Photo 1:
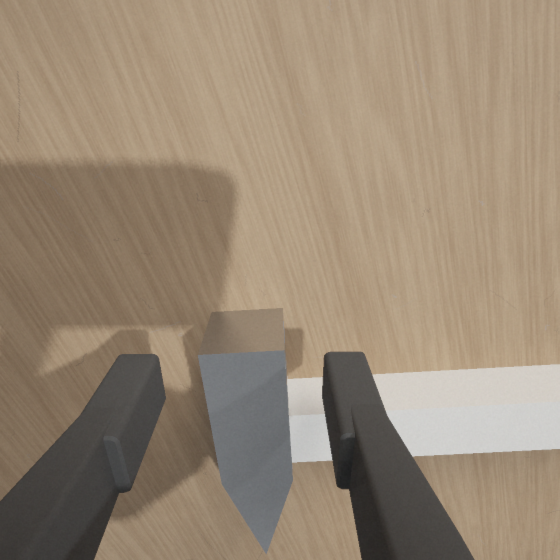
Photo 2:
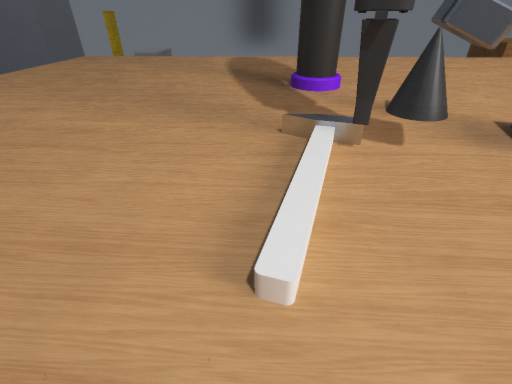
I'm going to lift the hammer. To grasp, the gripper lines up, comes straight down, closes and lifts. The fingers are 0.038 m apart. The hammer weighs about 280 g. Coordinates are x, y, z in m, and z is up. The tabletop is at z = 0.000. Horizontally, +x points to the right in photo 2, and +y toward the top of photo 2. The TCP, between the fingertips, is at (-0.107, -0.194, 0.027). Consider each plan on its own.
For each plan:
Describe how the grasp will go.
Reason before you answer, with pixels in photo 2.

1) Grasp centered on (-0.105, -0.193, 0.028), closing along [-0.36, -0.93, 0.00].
Open fingertips: (362, 120) and (365, 109)
Their height above the table: 0.028 m
Way in: clear.
Between the pads: nothing. They close 0.006 m short of it.
Answer: The fingers miss it, and close on air.

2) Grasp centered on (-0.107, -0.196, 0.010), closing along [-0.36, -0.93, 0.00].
Open fingertips: (357, 138) and (360, 126)
Their height above the table: 0.010 m
Way in: clear.
The fingers overlap it by 0.011 m from their tips.
Width at the pads: 0.021 m
Once gripped, the pads press on it head-on.
Weight: about 280 g
Center of mass: (326, 133), 0.035 m horizontally from the middle of where it's gripped
The pads can hold that.
Answer: It's held firmly, and lifts cleanly.

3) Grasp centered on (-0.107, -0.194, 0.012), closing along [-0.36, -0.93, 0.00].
Open fingertips: (358, 136) and (360, 124)
Their height above the table: 0.012 m
Way in: clear.
The fingers overlap it by 0.010 m from their tips.
Width at the pads: 0.021 m
Once gripped, the pads press on it head-on.
Weight: about 280 g
Center of mass: (326, 133), 0.035 m horizontally from the middle of where it's gripped
The pads can hold that.
Answer: It's held firmly, and lifts cleanly.

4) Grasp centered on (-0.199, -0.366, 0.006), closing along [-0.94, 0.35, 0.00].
Open fingertips: (249, 246) and (318, 264)
Their height above the table: 0.006 m
Way in: clear.
The fingers overlap it by 0.010 m from their tips.
Width at the pads: 0.019 m
Once gripped, the pads press on it head-on.
Weight: about 280 g
Center of mass: (326, 133), 0.176 m horizontally from the middle of where it's gripped
That's more twist than the pads can resist.
Answer: It swings in the fingers, since they grip too far from its center of mass.

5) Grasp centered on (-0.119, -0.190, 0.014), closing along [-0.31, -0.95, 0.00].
Open fingertips: (345, 132) and (347, 121)
Their height above the table: 0.014 m
Way in: clear.
The fingers overlap it by 0.007 m from their tips.
Width at the pads: 0.021 m
Once gripped, the pads press on it head-on.
Weight: about 280 g
Center of mass: (326, 133), 0.025 m horizontally from the middle of where it's gripped
The pads can hold that.
Answer: It's held firmly, and lifts cleanly.

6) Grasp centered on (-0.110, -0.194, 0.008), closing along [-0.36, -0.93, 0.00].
Open fingertips: (354, 139) and (357, 127)
Their height above the table: 0.008 m
Way in: clear.
The fingers overlap it by 0.013 m from their tips.
Width at the pads: 0.021 m
Once gripped, the pads press on it head-on.
Weight: about 280 g
Center of mass: (326, 133), 0.033 m horizontally from the middle of where it's gripped
The pads can hold that.
Answer: It's held firmly, and lifts cleanly.
